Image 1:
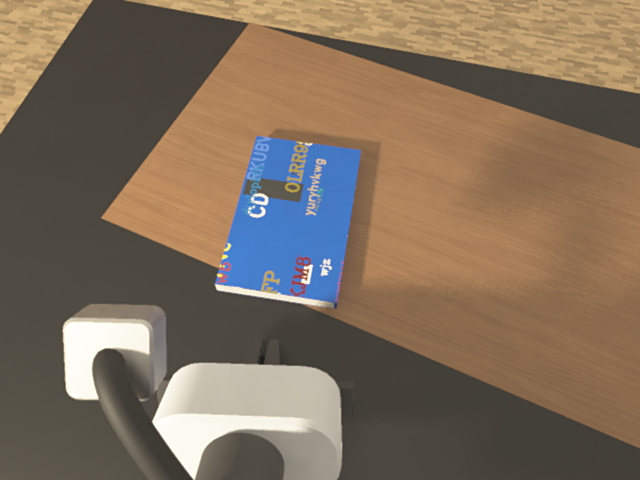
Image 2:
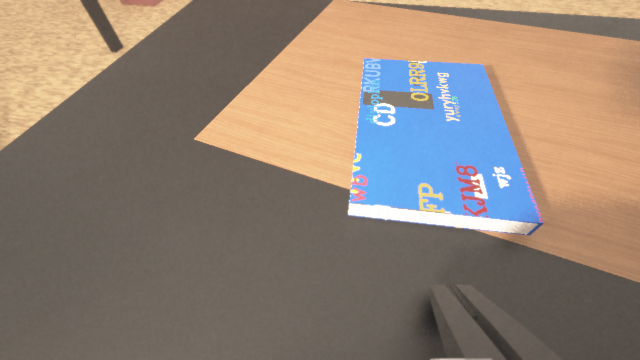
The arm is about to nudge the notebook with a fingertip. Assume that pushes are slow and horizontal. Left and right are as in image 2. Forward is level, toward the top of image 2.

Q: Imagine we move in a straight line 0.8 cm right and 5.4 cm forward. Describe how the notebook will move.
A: It slides along with almost no turn.

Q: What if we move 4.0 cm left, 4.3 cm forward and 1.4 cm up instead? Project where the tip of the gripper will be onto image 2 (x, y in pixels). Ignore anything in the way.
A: (351, 192)

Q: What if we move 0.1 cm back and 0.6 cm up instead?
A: (453, 285)

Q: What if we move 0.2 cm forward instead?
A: (447, 284)
